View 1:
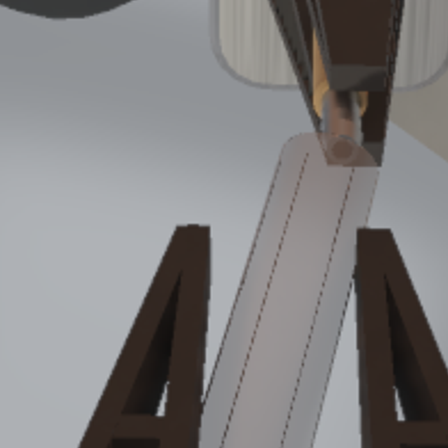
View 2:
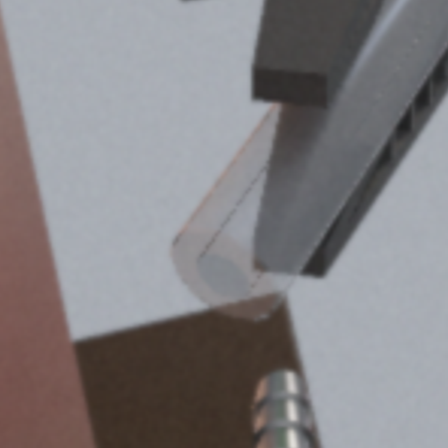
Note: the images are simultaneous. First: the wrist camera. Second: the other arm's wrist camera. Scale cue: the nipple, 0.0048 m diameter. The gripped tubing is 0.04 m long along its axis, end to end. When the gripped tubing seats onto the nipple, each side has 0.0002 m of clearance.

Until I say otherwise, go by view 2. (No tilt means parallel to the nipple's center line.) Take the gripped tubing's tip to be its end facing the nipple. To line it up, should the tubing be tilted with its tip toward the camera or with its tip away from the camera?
Tilt it 15° with its tip toward the camera.
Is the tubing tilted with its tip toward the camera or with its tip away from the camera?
It's tilted 15° with its tip away from the camera.
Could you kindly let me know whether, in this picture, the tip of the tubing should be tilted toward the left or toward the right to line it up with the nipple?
The tip should be tilted toward the right.
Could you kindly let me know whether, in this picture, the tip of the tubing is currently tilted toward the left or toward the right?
The tip is tilted toward the left.
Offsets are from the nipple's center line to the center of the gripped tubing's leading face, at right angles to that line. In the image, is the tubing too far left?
Yes
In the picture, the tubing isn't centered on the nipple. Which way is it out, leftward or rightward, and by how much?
Leftward, 5 mm
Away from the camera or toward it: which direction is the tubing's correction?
Away from the camera.
